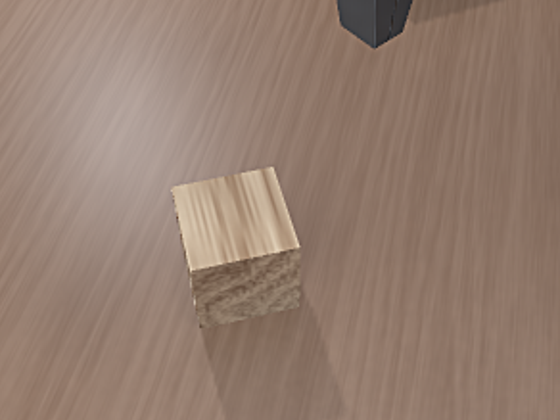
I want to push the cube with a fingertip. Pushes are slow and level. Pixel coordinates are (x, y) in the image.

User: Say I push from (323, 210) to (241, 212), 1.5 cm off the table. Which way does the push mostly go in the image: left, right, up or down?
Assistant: left

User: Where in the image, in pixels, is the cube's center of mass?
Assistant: (236, 248)

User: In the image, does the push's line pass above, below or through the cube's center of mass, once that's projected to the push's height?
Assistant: Above it

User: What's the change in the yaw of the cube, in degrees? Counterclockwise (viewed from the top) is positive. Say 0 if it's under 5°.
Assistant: 39
